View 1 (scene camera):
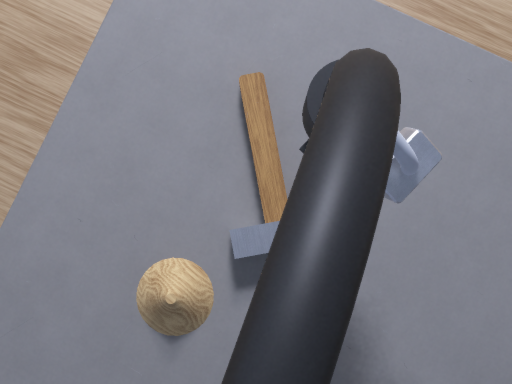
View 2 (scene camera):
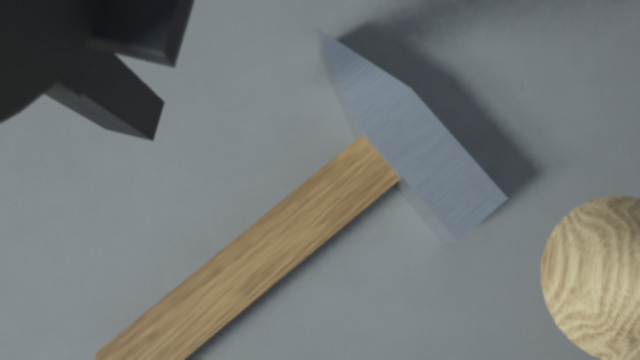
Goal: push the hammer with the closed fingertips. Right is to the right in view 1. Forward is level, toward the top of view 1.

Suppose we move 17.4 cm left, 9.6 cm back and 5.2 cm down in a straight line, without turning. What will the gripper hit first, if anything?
Nothing
